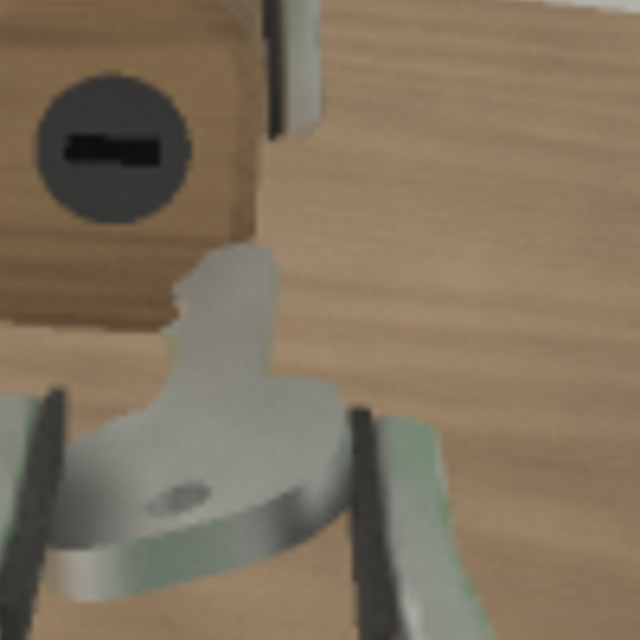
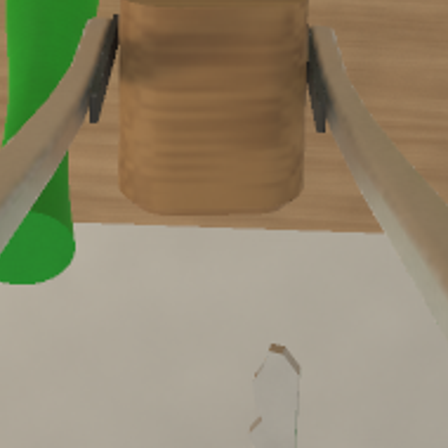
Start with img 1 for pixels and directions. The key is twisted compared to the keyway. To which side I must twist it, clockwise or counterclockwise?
Clockwise

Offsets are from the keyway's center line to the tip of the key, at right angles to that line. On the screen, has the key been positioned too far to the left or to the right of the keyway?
It has been positioned too far to the right.

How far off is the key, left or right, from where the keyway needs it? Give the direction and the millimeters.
10.7 mm right

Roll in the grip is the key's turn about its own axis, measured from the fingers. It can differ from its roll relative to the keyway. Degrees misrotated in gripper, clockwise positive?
-20°

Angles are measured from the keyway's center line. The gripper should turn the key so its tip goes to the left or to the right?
So the tip goes to the left.

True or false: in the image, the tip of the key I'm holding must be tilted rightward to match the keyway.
False
